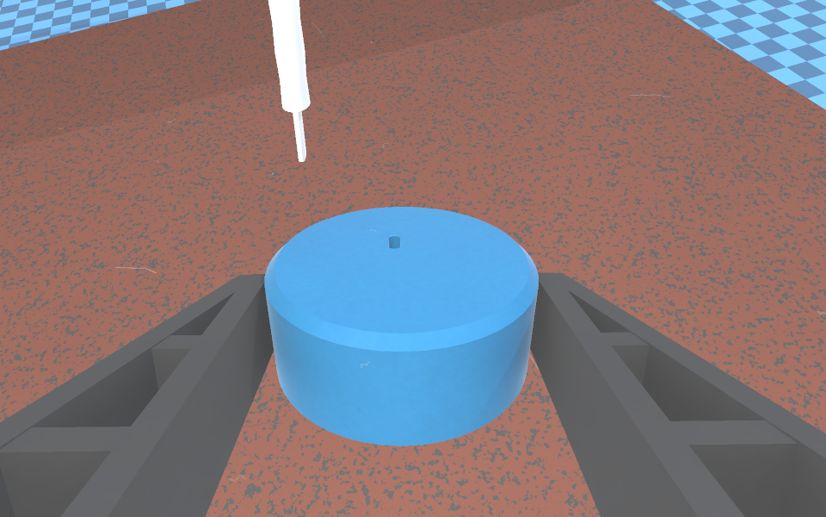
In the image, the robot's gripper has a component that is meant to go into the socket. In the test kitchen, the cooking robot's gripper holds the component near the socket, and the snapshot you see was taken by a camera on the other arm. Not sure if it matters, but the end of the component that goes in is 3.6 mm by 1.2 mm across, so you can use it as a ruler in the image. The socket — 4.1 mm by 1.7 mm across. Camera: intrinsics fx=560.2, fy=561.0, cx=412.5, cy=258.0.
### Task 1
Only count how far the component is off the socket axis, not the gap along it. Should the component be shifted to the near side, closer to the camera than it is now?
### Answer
Yes
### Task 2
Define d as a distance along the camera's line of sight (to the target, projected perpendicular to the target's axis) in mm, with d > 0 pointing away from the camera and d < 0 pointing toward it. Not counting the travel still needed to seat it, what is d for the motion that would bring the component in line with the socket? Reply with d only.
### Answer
-28.3
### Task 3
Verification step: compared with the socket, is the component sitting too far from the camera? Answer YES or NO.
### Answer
YES
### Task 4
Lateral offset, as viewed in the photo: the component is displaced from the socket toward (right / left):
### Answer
Left
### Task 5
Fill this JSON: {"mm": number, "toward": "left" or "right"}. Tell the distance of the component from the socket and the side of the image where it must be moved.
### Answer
{"mm": 13.9, "toward": "right"}
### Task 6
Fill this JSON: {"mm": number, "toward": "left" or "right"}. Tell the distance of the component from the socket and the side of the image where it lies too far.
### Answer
{"mm": 13.9, "toward": "left"}
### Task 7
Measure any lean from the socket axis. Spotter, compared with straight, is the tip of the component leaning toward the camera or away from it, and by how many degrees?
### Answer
Away from the camera, 8°
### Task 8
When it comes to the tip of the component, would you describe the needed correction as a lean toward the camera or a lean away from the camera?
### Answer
Toward
